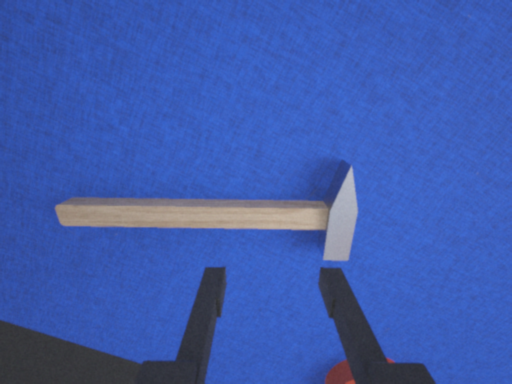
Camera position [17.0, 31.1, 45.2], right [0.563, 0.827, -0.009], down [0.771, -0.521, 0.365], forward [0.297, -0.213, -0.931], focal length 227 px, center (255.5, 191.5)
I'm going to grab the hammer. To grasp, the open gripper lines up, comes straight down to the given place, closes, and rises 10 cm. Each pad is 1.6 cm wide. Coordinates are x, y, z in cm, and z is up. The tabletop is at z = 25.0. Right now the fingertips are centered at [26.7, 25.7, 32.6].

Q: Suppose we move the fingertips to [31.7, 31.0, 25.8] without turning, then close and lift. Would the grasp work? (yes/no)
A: yes

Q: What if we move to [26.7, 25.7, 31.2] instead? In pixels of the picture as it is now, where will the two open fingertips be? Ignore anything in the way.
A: [228, 261] and [314, 262]

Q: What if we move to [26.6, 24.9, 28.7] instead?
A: [224, 246] and [298, 246]
